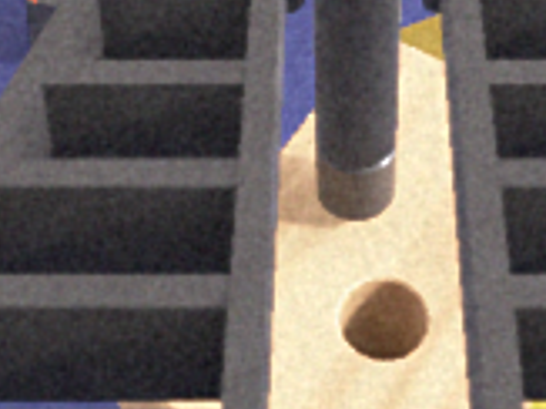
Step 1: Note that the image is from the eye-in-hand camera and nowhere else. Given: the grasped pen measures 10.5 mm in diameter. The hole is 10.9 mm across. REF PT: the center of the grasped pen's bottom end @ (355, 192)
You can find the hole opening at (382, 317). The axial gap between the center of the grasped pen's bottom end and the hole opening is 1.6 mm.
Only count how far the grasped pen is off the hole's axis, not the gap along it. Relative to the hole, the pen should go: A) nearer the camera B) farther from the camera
A

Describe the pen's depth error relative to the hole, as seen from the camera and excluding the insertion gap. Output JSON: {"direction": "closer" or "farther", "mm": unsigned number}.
{"direction": "farther", "mm": 16.6}

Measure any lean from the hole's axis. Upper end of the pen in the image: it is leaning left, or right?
left

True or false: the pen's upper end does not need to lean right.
false

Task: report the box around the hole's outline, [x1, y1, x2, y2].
[338, 278, 426, 359]

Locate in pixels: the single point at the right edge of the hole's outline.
(426, 321)

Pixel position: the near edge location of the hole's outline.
(380, 359)

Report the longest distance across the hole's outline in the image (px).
89 px

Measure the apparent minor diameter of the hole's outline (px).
80 px

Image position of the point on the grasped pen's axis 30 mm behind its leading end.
(357, 30)

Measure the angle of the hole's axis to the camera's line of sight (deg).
34°
